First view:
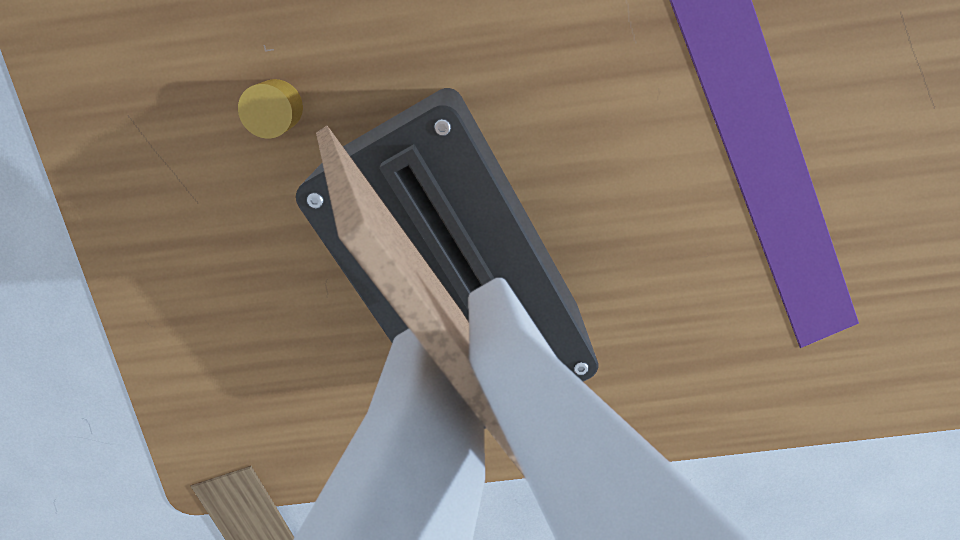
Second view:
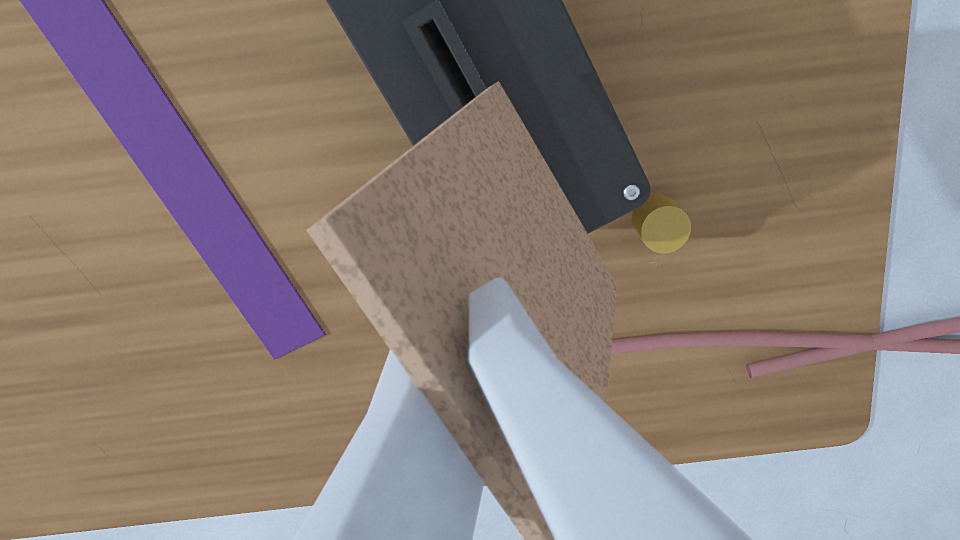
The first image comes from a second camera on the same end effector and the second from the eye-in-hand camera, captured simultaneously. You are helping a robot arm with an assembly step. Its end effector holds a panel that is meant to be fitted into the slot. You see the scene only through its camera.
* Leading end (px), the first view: (393, 228)
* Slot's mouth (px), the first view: (460, 264)
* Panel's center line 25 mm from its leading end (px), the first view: (408, 255)
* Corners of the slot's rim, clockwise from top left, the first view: (395, 172), (408, 165), (518, 347), (507, 353)
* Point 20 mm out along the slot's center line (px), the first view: (459, 292)
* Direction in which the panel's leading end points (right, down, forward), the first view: [-0.25, -0.30, 0.92]
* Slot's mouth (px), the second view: (487, 134)
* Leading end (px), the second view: (555, 190)
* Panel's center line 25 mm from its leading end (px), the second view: (541, 224)
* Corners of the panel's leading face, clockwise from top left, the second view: (487, 87), (498, 81), (617, 285), (606, 290)
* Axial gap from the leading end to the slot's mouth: 7.5 mm
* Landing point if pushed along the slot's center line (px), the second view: (551, 183)
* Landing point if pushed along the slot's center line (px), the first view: (396, 219)
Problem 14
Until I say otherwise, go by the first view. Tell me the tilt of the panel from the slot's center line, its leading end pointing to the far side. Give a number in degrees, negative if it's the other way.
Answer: 6
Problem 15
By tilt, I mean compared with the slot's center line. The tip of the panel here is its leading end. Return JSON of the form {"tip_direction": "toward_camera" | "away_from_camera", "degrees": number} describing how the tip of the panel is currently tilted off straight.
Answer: {"tip_direction": "away_from_camera", "degrees": 6}
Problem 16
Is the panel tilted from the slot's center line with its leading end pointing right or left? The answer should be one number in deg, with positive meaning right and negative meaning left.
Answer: -13
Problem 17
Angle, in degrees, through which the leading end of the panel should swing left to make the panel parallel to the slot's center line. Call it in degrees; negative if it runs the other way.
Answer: -13
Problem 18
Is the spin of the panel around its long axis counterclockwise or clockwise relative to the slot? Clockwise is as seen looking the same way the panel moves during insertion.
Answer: Counterclockwise
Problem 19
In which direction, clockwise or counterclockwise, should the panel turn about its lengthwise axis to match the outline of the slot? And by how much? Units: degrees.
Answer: 3 degrees clockwise
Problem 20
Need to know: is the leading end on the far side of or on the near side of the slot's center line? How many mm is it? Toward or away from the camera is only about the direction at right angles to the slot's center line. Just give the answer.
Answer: 9.6 mm to the near side
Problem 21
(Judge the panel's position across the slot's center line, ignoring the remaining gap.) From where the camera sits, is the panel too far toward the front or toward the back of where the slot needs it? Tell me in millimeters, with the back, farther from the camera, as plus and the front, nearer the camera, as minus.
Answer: -9.6 mm
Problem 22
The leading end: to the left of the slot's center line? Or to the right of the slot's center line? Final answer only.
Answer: Left
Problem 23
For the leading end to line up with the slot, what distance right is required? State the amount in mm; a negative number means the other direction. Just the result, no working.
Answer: 19.4
